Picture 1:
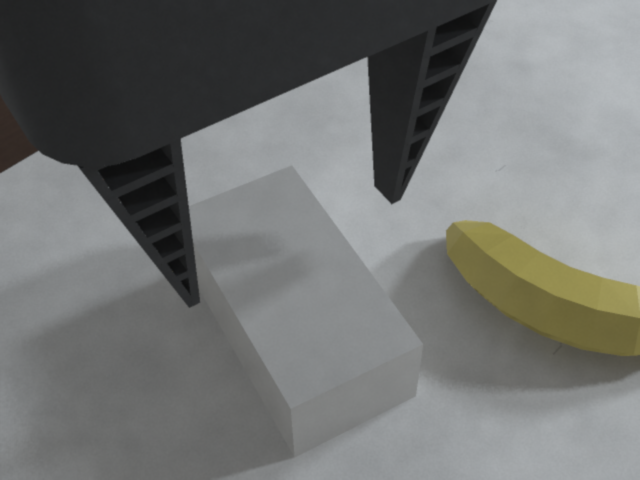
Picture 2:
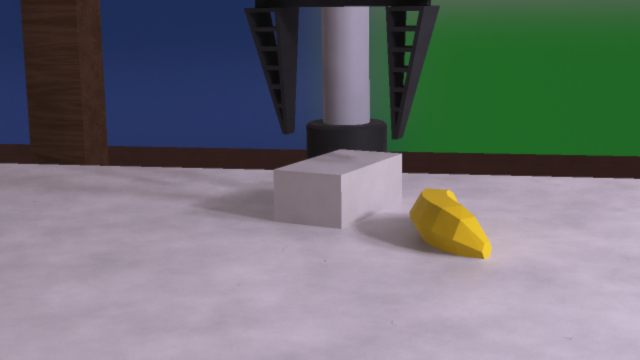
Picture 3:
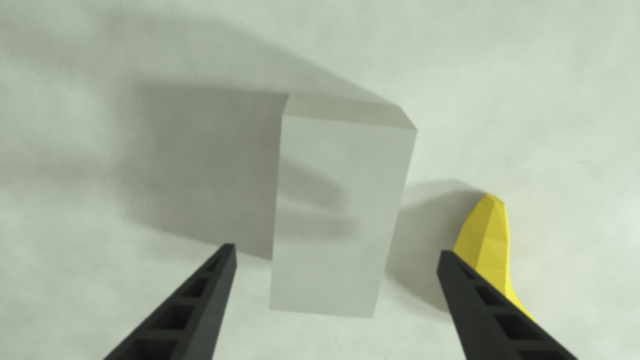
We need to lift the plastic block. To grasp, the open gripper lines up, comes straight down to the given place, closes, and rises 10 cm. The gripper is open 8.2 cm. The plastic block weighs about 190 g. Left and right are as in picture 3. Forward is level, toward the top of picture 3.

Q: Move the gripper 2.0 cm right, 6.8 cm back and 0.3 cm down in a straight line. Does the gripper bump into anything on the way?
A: No
